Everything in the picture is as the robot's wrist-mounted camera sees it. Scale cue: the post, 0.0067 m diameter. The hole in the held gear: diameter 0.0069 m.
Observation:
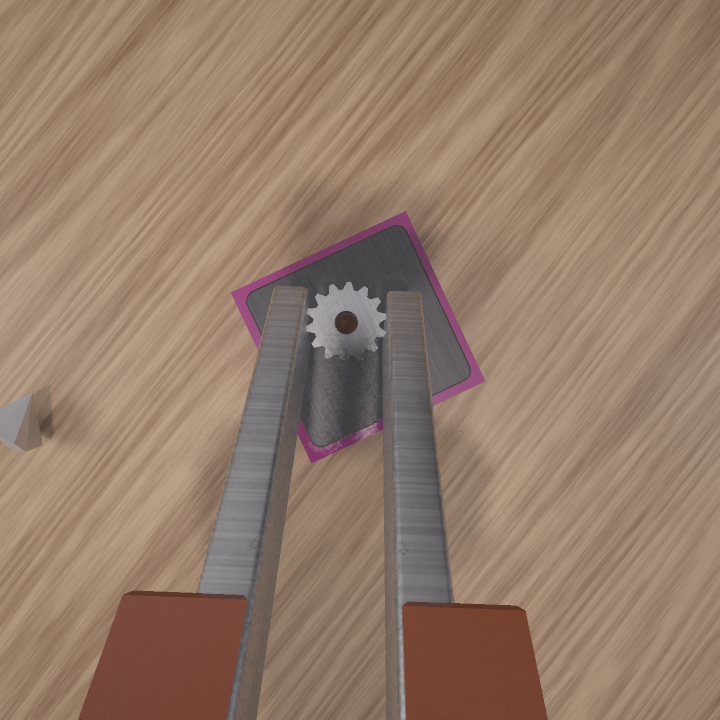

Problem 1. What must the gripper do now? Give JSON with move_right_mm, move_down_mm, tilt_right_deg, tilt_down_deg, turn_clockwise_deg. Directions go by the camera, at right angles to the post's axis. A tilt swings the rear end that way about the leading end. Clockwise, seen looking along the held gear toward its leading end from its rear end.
{"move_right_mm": 0.0, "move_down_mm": 0.0, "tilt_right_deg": 0, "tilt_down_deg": 0, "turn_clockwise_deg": 0}
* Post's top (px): (346, 325)
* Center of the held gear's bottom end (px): (346, 324)
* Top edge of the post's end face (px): (346, 318)
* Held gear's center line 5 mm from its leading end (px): (346, 323)
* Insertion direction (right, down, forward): [-0.02, 0.00, 1.00]
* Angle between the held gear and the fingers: 46°
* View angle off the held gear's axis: 4°
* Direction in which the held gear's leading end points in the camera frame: [-0.01, 0.00, 1.00]

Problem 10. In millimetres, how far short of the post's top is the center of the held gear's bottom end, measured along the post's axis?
Unclear when looking along the axis: about 0 to 15 mm. A side view would settle it.
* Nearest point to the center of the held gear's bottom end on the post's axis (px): (346, 324)
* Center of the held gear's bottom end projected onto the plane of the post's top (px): (346, 325)
